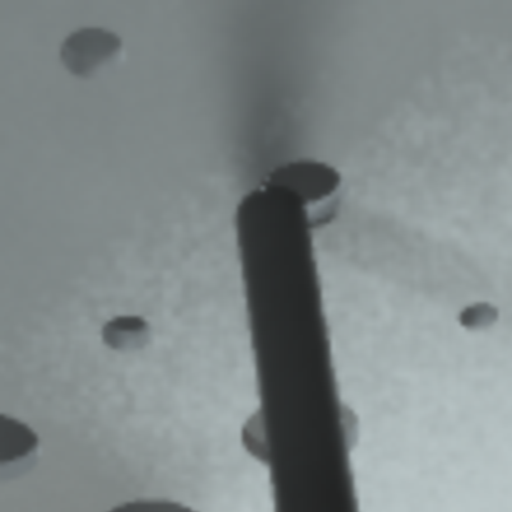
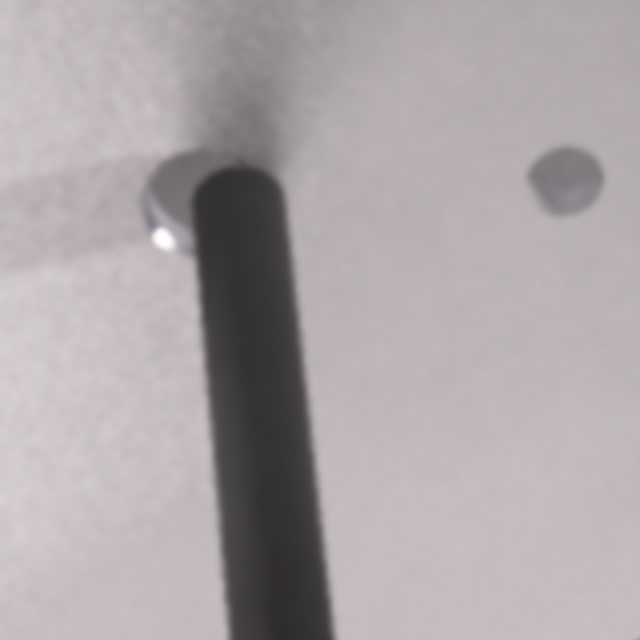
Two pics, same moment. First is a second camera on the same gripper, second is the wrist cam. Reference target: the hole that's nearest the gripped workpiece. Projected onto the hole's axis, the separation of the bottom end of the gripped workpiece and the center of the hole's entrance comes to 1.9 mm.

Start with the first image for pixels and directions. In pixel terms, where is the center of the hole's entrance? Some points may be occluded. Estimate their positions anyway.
(302, 196)
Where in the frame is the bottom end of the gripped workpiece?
(270, 213)
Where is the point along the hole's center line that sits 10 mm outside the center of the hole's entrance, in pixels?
(308, 298)
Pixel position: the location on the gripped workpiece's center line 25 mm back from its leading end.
(307, 450)
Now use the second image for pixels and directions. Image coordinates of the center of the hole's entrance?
(204, 205)
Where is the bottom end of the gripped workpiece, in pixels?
(238, 200)
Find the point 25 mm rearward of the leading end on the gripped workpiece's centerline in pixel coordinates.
(273, 554)
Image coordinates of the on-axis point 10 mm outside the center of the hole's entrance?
(203, 315)
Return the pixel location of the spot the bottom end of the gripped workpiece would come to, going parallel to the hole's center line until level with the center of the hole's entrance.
(238, 179)
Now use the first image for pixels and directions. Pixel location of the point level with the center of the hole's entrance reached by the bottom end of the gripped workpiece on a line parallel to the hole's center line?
(269, 194)
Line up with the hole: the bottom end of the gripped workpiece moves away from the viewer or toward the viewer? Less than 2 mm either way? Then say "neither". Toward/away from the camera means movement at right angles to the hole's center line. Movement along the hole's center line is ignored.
neither
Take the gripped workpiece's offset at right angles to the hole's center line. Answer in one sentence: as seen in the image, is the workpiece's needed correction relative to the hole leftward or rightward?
Its needed correction is rightward.
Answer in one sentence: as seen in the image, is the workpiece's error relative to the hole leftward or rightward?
Its error is leftward.
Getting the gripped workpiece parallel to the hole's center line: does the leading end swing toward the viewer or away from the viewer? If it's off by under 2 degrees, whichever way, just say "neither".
Toward
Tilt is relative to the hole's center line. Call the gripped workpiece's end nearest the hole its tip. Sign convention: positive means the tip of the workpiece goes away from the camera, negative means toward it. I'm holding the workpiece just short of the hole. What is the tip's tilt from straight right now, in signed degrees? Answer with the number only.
8
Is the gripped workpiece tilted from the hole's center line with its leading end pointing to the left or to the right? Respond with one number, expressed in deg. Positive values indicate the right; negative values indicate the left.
-4
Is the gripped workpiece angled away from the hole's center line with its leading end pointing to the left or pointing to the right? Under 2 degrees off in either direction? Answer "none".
Left
